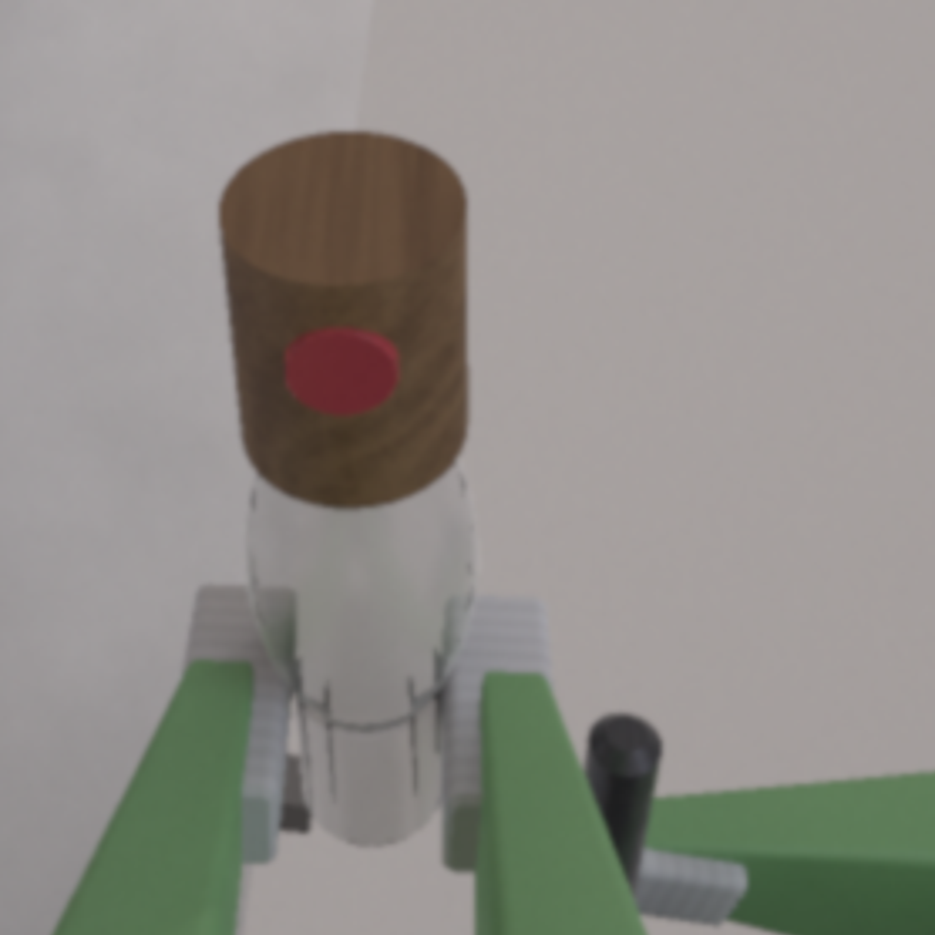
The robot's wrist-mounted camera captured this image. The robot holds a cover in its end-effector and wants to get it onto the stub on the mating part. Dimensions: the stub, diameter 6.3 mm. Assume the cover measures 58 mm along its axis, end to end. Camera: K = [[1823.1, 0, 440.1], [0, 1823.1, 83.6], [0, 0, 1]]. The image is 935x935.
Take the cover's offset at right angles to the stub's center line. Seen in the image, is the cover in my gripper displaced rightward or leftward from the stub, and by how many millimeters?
Leftward, 19.8 mm

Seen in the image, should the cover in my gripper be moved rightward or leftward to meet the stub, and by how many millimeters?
Rightward, 19.8 mm

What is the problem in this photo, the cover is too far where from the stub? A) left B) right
A

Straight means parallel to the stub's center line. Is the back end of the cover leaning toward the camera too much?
Yes

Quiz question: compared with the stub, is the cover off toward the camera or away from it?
Toward it

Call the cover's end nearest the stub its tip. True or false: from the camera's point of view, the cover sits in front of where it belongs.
True

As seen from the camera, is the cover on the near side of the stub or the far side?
near

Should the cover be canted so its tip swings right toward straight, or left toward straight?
Left
